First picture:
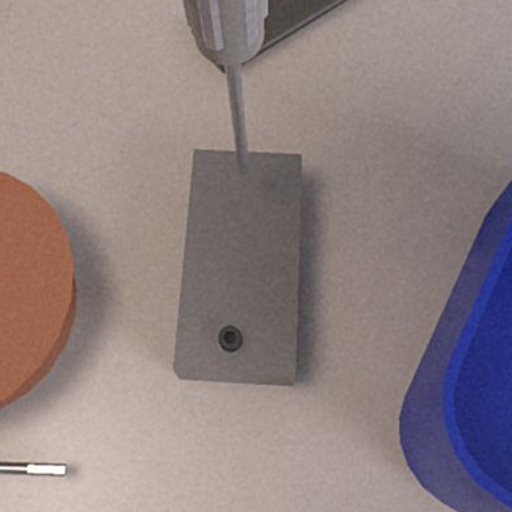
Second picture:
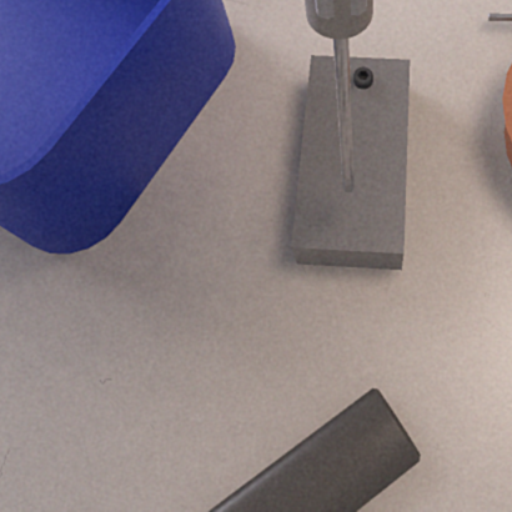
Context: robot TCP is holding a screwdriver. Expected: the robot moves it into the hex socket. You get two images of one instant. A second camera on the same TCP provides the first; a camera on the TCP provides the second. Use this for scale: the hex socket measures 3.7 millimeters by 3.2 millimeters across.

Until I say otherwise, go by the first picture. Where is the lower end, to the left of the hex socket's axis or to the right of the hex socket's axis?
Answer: right

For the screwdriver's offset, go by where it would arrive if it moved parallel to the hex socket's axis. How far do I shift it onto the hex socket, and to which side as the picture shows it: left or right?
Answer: 9 mm to the left

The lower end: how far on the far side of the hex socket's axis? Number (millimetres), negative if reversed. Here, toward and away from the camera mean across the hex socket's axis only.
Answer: +41

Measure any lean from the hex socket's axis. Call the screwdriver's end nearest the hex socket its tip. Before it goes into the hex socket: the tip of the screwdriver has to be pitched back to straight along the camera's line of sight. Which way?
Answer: Toward the lens

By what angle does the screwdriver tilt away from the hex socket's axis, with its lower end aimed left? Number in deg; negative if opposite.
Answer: -0.9

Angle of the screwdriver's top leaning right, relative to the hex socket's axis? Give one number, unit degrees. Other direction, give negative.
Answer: -0.9

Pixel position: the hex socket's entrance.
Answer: (230, 337)

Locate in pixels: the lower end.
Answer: (244, 170)

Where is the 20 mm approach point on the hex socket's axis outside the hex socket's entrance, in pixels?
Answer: (226, 322)

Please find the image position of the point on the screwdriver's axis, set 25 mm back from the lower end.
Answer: (240, 140)

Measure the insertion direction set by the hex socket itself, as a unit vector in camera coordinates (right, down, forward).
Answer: [0.03, 0.45, 0.89]

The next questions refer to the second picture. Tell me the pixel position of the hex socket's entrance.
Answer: (363, 75)

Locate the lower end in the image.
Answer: (348, 188)

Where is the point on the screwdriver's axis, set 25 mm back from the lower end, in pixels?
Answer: (346, 147)

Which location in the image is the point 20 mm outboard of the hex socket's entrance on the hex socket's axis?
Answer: (362, 43)

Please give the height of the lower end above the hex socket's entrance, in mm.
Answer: 13

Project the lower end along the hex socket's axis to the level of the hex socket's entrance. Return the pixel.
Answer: (349, 203)

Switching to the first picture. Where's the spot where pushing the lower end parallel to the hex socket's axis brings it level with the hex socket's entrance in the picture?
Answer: (245, 187)

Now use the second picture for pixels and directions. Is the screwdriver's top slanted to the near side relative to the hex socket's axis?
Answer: no
